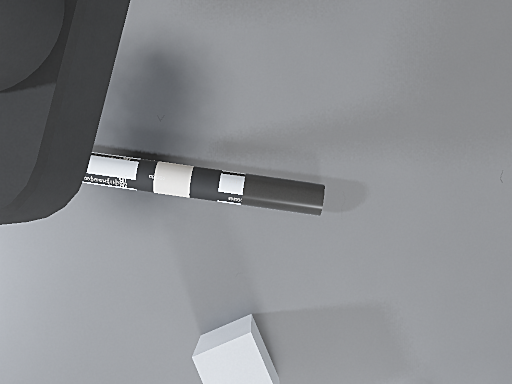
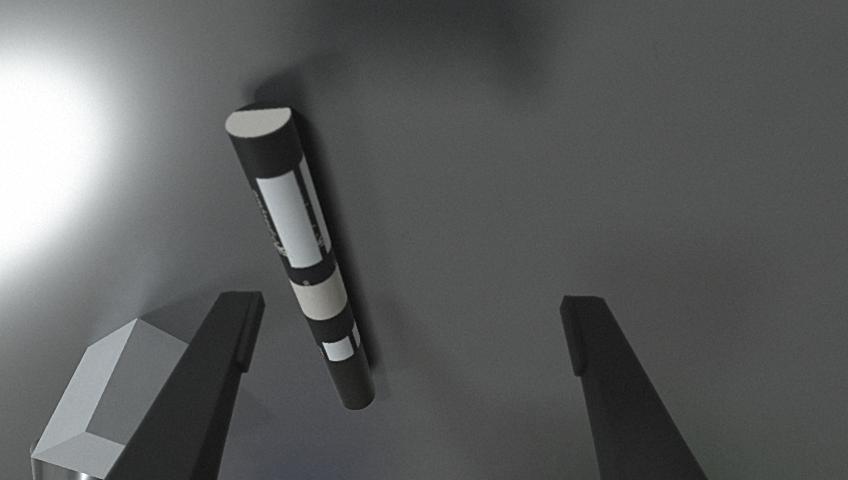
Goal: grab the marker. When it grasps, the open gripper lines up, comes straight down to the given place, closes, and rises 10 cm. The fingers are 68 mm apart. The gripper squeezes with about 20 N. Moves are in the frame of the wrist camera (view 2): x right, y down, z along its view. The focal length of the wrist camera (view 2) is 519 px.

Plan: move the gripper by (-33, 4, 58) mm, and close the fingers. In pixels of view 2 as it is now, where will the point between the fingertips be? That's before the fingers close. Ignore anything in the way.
(319, 292)

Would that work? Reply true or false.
true
